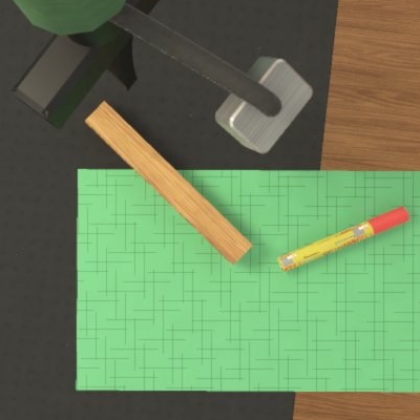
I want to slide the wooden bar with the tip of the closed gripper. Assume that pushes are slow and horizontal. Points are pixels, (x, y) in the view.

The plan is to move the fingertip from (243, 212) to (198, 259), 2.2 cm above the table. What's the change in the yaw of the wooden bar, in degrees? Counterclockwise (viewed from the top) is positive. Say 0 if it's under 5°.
-24
